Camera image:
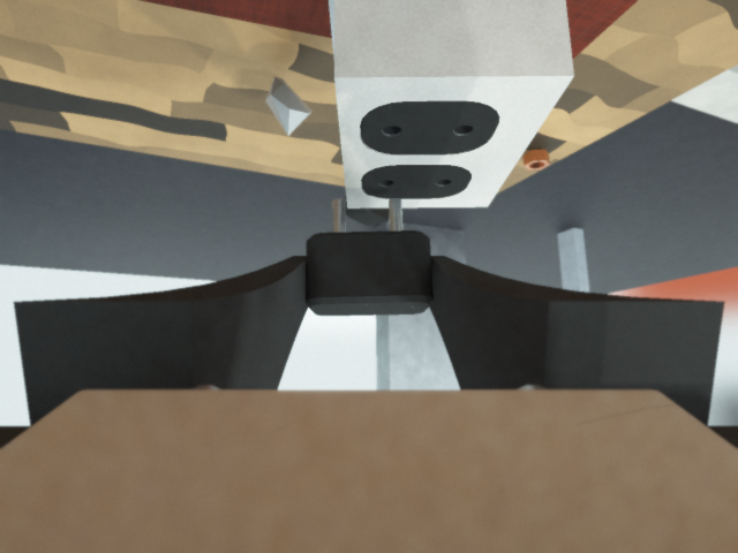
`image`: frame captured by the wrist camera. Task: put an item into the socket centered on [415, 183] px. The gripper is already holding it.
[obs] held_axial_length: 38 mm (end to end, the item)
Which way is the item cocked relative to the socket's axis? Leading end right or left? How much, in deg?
left, 0.8°
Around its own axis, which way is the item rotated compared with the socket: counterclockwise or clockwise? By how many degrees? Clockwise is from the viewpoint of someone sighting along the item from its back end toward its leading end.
counterclockwise, 0.4°
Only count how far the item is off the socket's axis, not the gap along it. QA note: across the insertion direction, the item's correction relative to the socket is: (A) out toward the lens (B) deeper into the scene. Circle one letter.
A
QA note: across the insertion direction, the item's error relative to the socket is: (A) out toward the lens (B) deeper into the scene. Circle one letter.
B
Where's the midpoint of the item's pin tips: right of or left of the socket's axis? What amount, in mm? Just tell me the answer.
left, 16.3 mm
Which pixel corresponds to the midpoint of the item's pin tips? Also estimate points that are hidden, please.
(366, 199)
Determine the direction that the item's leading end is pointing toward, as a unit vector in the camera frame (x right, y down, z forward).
[-0.02, -0.97, 0.26]
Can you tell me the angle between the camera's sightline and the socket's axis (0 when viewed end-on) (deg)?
67.3°
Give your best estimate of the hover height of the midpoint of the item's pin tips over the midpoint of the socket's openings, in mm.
4.1 mm
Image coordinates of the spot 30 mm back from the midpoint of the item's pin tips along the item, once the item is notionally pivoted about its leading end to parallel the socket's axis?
(368, 286)
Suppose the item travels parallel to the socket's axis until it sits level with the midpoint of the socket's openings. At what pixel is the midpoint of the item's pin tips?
(366, 188)
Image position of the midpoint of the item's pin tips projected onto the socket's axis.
(415, 194)
